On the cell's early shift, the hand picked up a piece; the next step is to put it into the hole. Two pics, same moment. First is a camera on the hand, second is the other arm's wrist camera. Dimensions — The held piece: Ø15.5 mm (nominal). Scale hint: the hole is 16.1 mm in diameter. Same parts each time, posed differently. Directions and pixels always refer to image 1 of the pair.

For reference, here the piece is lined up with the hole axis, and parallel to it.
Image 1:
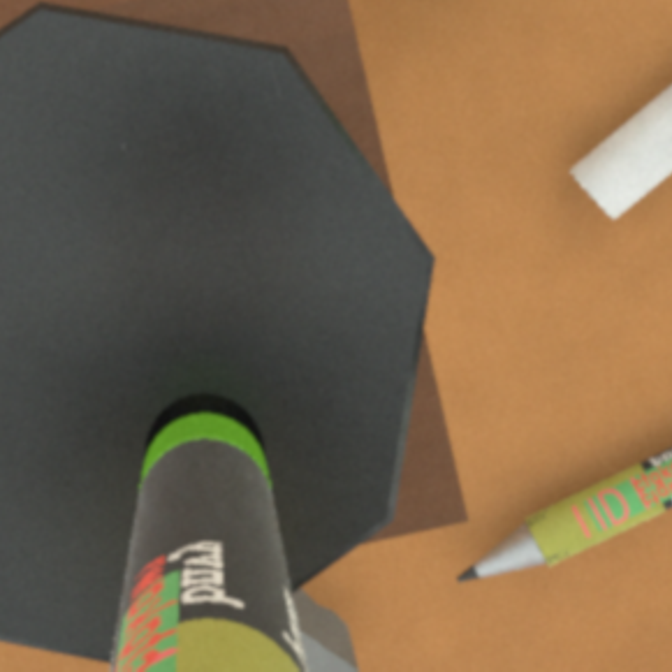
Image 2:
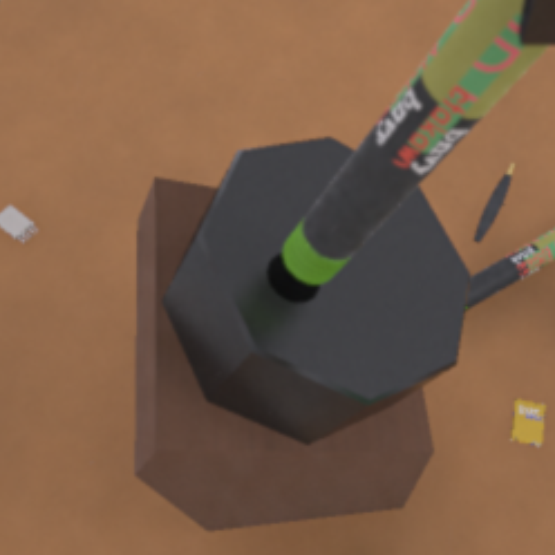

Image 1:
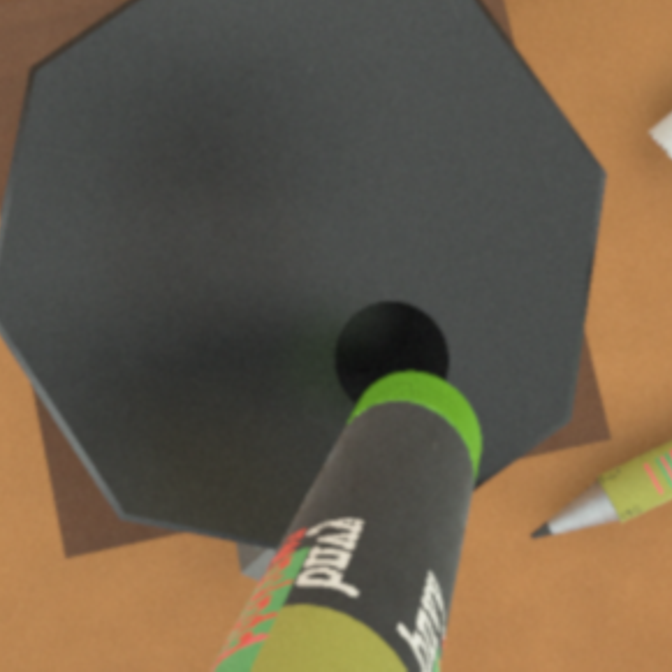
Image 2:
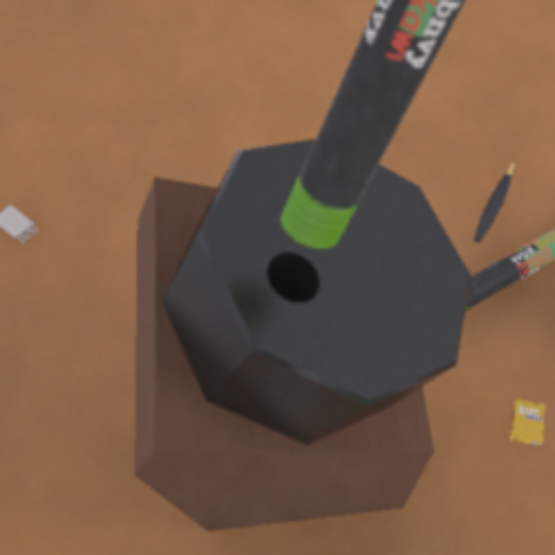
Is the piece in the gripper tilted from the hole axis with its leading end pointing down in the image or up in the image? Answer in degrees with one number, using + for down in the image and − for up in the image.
-4
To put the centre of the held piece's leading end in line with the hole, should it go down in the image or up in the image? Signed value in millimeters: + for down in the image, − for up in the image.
-5.2

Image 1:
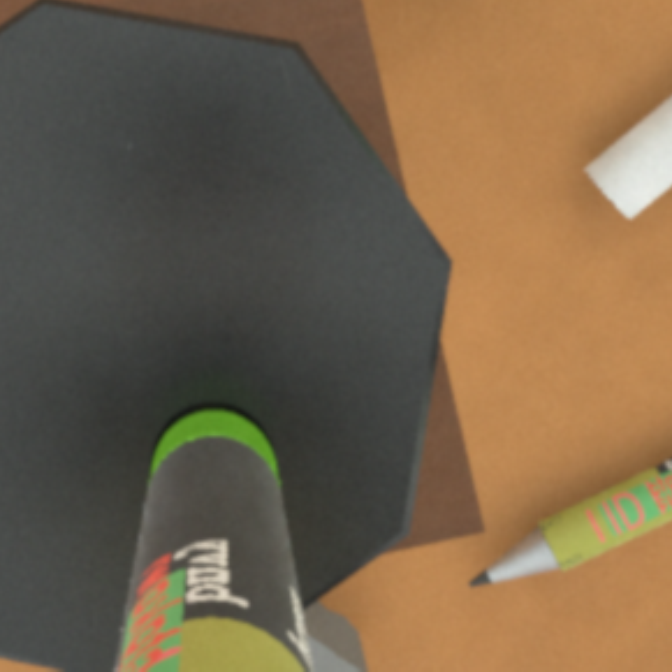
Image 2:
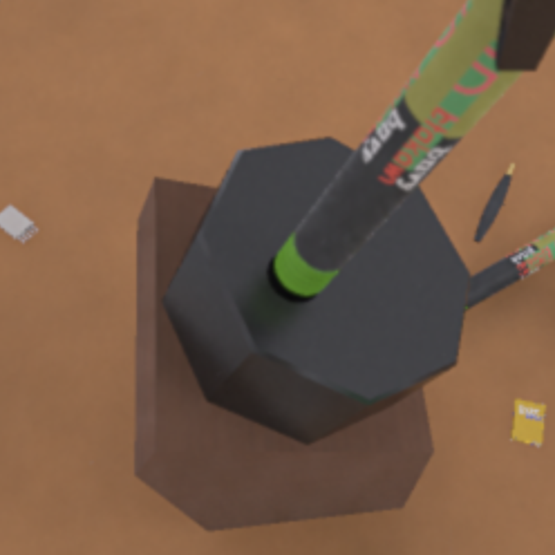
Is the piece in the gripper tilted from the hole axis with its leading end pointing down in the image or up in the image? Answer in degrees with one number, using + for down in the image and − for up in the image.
0
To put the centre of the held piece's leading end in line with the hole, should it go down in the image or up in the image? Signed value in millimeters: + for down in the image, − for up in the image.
0.2

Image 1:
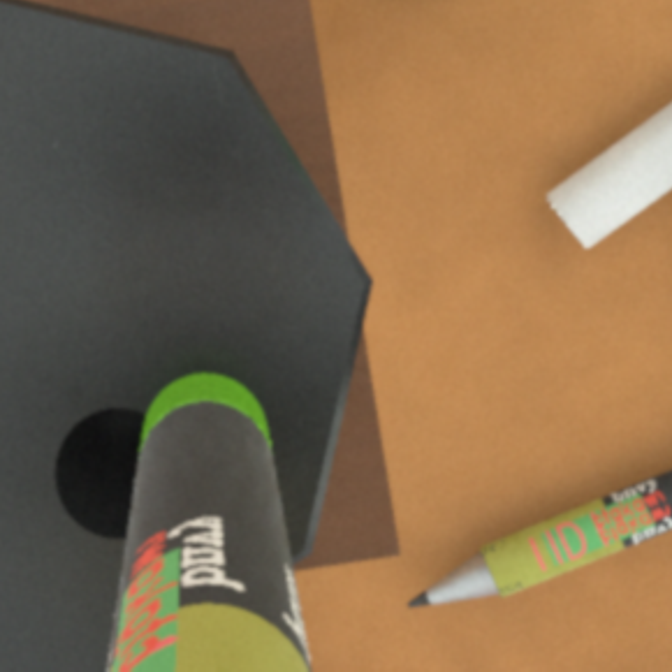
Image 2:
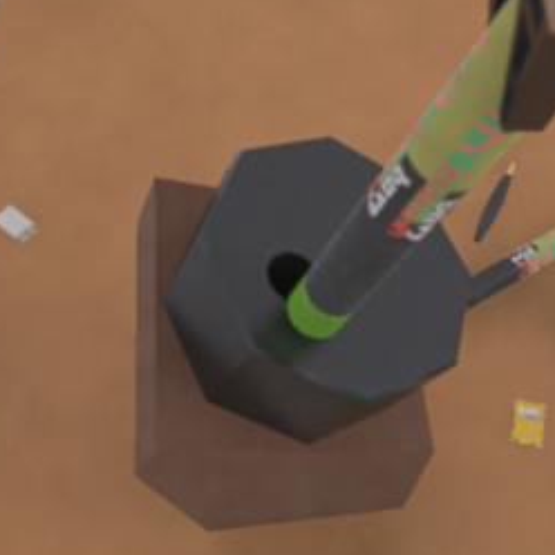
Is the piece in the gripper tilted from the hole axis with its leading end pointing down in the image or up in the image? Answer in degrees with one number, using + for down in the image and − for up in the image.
-3
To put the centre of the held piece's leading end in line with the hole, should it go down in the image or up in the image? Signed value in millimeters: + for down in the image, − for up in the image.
5.3

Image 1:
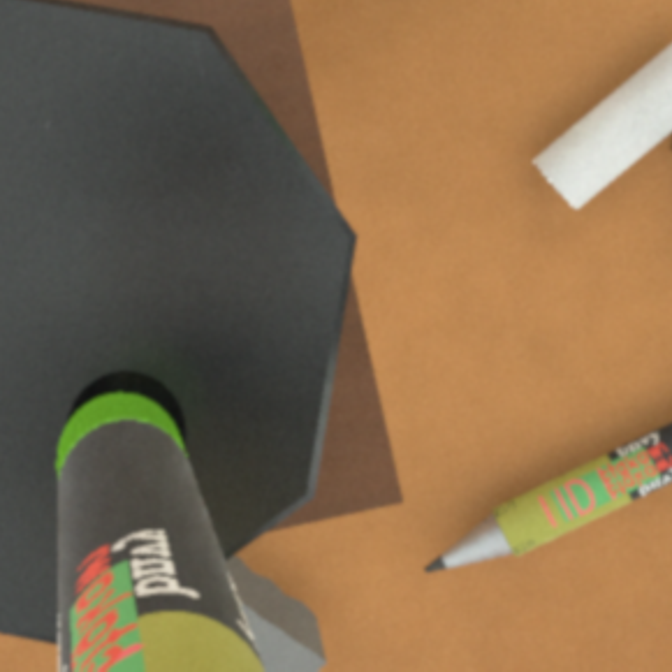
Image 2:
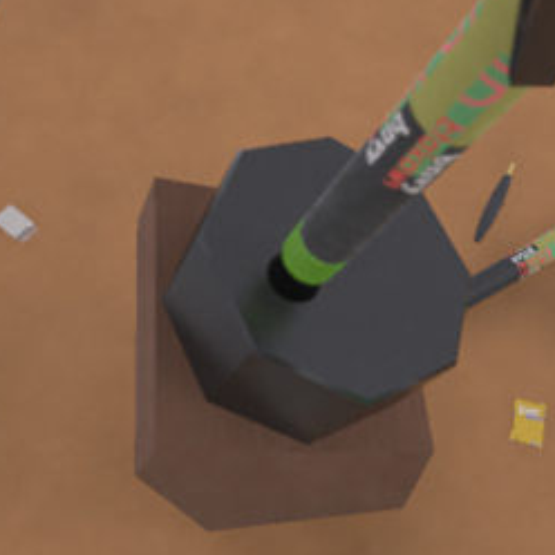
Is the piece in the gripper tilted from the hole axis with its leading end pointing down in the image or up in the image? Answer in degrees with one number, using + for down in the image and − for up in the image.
-2
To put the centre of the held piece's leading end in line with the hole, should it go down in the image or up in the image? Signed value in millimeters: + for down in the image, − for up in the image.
-0.2

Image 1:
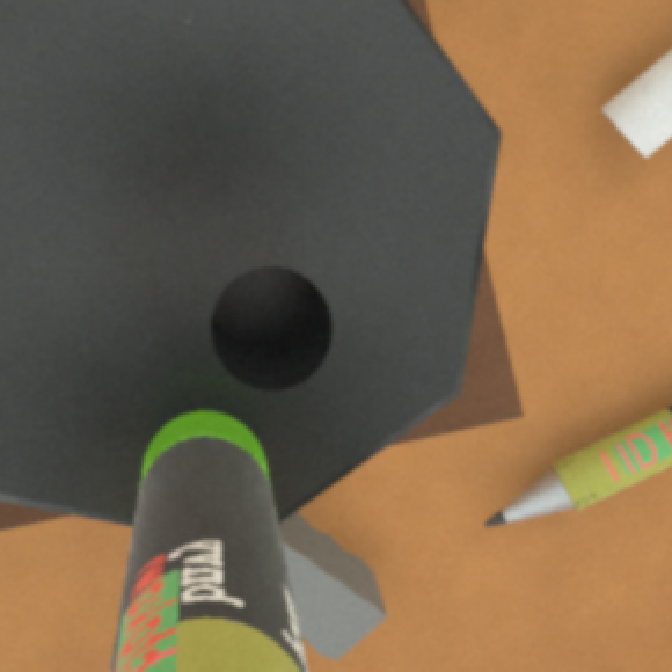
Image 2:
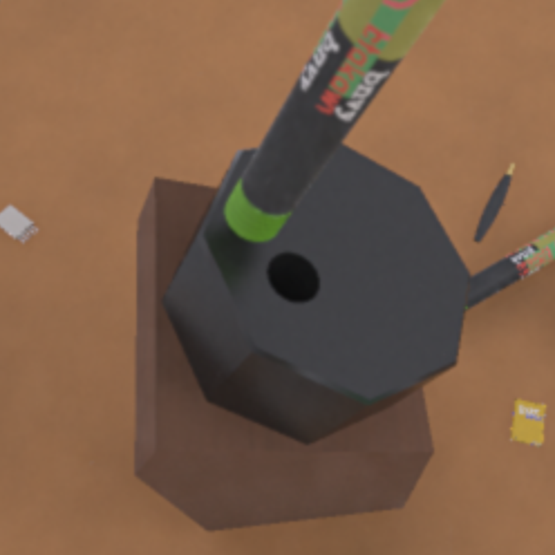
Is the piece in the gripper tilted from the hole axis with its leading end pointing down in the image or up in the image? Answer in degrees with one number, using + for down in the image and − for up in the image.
0
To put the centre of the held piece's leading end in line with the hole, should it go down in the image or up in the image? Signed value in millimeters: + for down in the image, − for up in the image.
-16.6
